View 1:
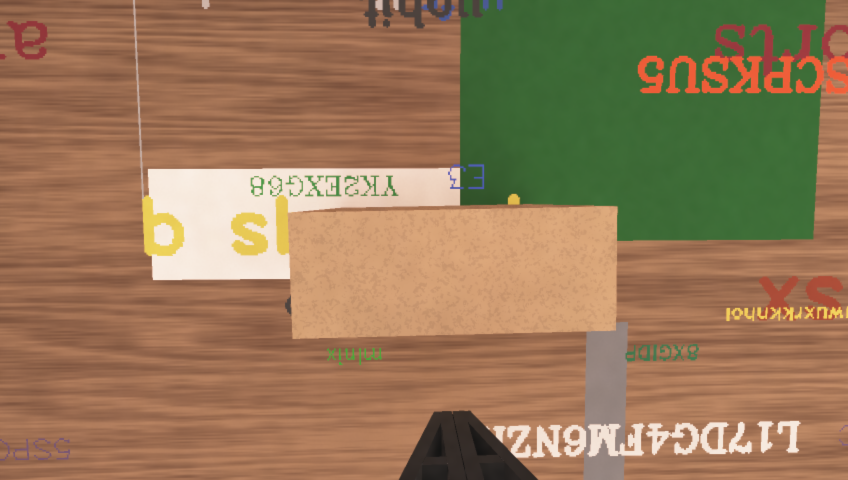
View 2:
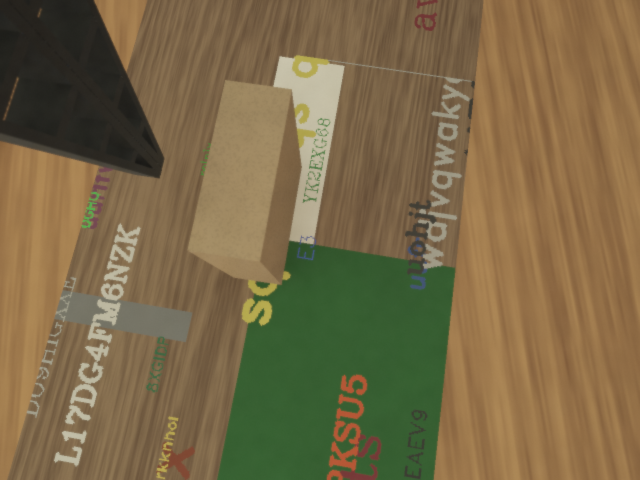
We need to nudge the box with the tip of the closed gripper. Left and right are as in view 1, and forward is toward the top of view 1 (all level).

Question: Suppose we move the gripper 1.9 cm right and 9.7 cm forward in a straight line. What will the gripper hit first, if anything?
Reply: The box
